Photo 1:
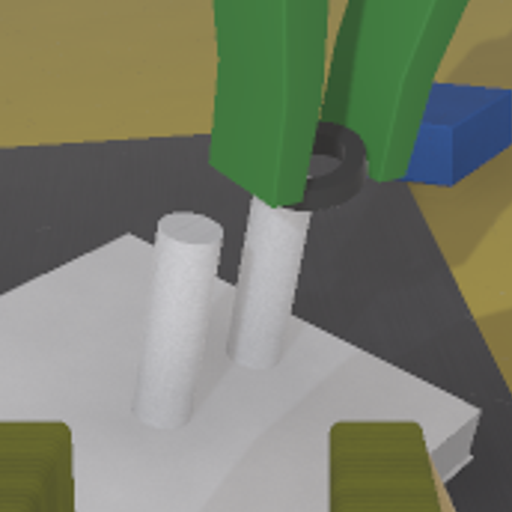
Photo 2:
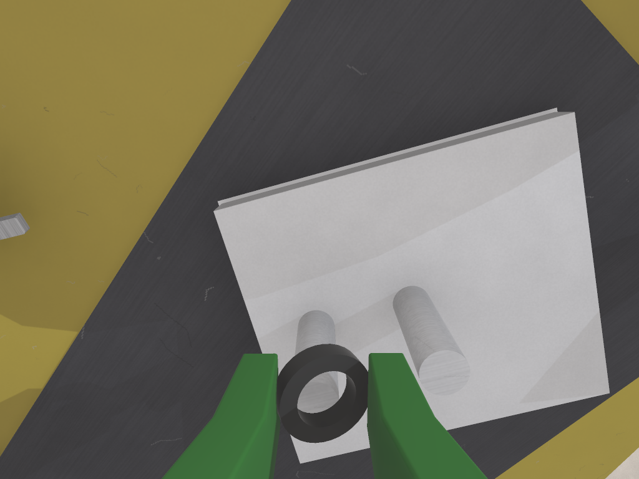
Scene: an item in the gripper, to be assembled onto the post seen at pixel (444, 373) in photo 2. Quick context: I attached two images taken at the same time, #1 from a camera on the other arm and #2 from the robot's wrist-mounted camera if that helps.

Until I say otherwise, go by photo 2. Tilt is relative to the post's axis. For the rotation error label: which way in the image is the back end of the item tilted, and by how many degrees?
Right, 20°
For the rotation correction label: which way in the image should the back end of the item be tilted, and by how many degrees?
Left, 20°
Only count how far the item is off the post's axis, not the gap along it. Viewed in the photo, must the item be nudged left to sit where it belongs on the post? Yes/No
No
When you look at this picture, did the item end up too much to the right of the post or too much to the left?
left
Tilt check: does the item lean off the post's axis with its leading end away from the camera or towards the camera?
Towards
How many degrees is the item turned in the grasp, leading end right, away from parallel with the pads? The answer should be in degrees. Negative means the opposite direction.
-21
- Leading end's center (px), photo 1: (313, 176)
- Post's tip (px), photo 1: (190, 228)
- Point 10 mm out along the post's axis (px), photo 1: (197, 184)
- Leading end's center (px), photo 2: (318, 386)
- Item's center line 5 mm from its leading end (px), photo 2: (326, 397)
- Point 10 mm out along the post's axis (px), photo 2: (455, 396)
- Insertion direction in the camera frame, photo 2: [0.00, -0.26, 0.96]
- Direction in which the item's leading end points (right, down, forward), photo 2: [-0.35, -0.25, 0.90]
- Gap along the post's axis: 5.4 mm
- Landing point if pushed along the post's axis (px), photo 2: (319, 374)
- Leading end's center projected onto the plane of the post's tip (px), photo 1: (308, 199)
